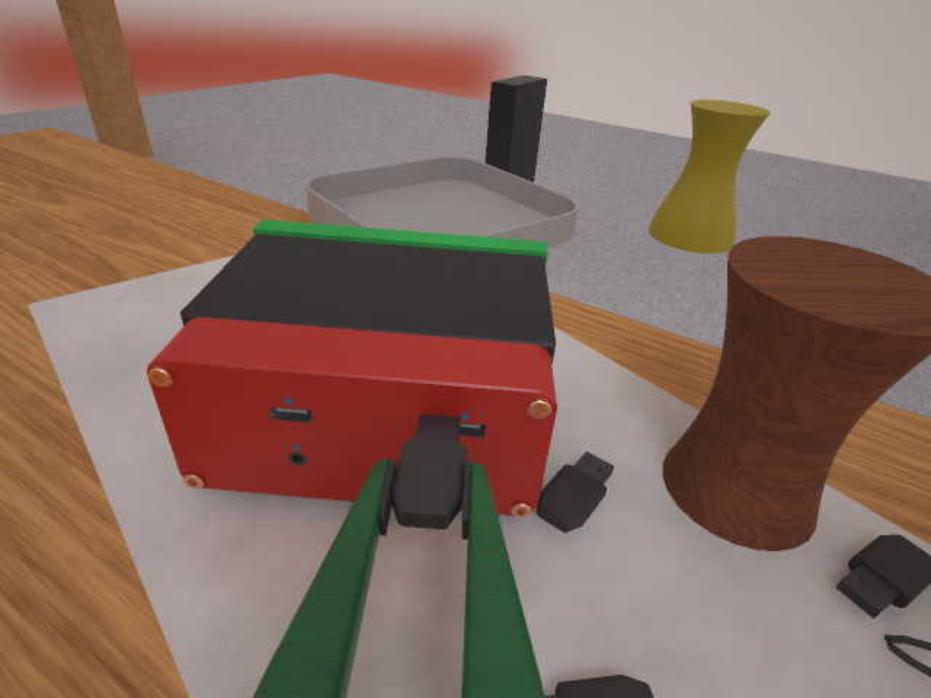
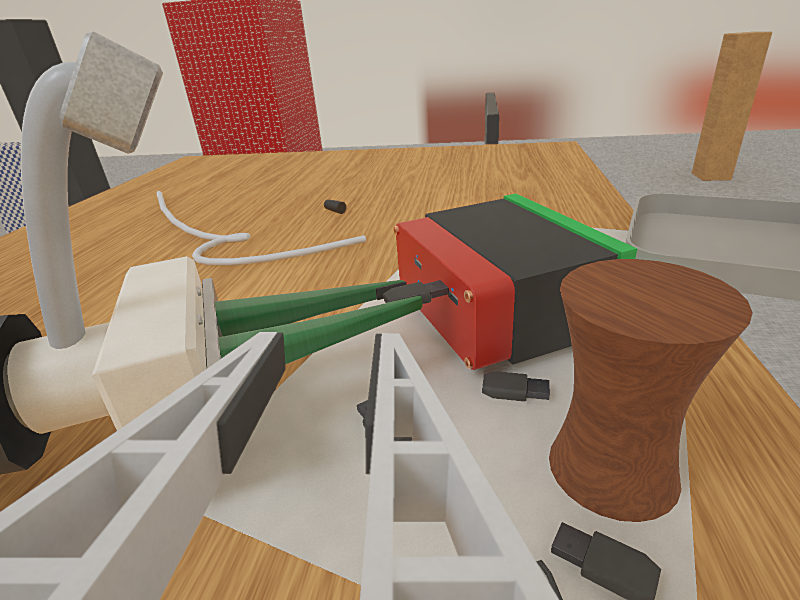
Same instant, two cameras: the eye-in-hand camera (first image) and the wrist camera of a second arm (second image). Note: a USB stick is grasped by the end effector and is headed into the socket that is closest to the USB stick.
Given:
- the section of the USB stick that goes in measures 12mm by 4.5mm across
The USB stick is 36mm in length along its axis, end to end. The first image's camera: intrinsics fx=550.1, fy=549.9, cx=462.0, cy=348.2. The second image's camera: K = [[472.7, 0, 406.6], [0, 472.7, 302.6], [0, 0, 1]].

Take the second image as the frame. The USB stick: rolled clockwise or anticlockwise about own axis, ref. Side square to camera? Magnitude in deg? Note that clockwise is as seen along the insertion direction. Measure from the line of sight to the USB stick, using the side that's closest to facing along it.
Clockwise, 28°
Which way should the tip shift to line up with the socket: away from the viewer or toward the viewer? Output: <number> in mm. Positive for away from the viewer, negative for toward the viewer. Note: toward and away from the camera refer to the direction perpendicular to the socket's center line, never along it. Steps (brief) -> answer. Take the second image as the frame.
The second image: tip at (444, 286), socket at (452, 297)
The first image: tip at (440, 420), socket at (464, 429)
Let g be the gap along the axis, d the offset away from the second image's camera, and s the offset downward in the second image
s ≈ -7.2 mm
In the second image it looks 3.0 mm out along the axis: 0.93 g + 0.38 d + 0.01 s = 3.0
In the first image it looks -7.3 mm across the axis (right is positive): -0.85 d + 0.52 s = -7.3
Solving: g = 1.6 mm, d = 4.2 mm
Answer: -4.2
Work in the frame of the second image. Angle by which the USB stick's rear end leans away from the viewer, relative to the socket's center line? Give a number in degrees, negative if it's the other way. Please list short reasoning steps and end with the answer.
If it were straight, the USB stick would be seen about 68° from end-on
It's seen about 70° from end-on
Its rear end leans 70 - 68 = 2° away from the viewer, so its tip points toward the viewer
Answer: 2
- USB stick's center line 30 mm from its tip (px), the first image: (426, 501)
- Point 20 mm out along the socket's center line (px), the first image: (459, 479)
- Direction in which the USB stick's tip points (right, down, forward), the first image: [0.09, -0.57, 0.82]
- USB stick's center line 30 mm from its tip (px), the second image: (396, 298)
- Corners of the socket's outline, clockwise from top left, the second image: (448, 289), (457, 298), (457, 306), (448, 296)
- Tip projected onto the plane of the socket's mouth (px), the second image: (447, 286)
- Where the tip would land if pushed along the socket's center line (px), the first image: (440, 417)
